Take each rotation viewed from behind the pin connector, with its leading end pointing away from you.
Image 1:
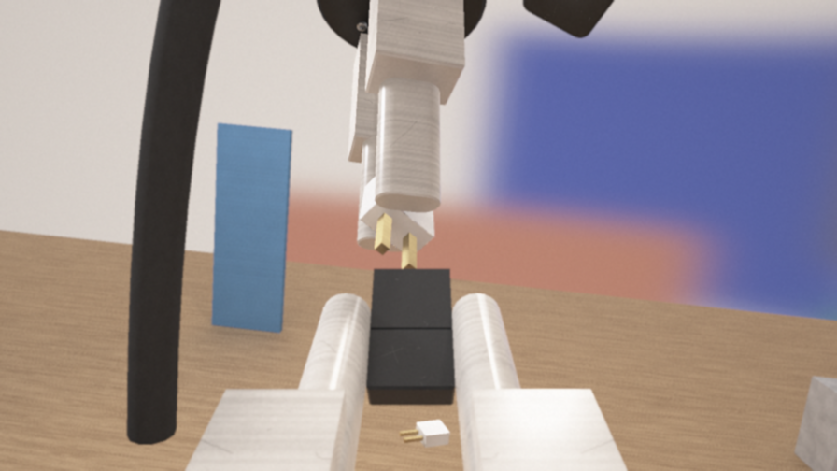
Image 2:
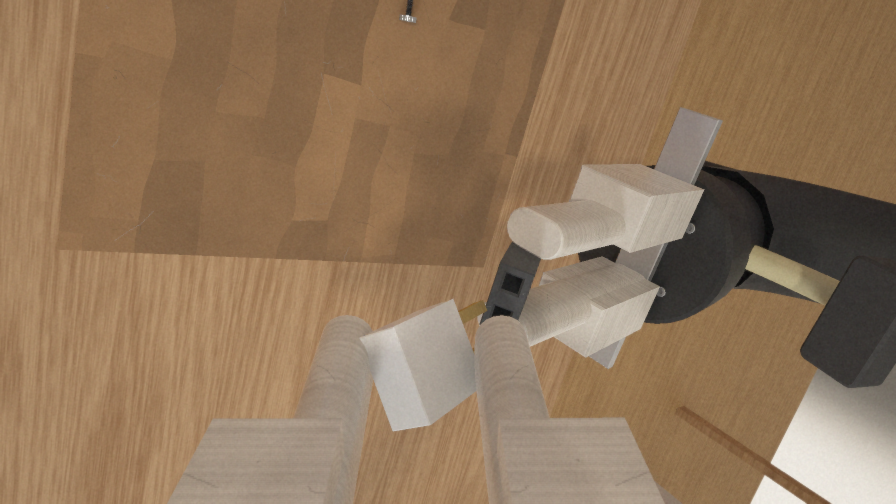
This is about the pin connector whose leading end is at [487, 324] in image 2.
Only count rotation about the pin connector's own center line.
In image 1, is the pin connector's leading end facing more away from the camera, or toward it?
Toward
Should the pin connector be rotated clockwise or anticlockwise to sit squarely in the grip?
Clockwise
